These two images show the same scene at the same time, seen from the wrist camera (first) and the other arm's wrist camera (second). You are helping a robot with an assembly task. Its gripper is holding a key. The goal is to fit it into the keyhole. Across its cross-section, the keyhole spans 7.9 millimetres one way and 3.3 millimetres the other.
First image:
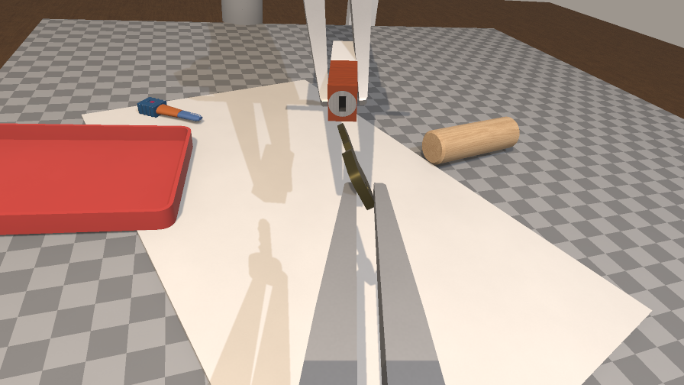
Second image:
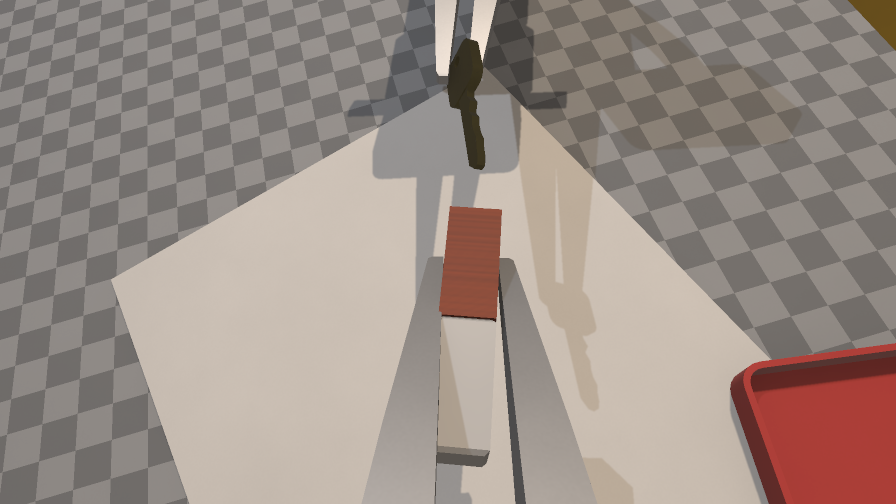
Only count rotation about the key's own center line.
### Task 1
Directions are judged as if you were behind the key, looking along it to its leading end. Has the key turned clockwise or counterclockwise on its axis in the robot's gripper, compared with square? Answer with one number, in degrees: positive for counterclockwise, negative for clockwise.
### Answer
24

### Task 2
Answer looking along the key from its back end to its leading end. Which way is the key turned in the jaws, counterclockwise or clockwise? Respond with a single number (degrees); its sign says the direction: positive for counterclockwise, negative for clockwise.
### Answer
24

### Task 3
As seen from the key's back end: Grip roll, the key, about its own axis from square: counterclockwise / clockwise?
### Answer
Counterclockwise

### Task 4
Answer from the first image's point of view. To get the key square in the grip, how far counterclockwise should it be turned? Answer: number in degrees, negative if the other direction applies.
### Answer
-24
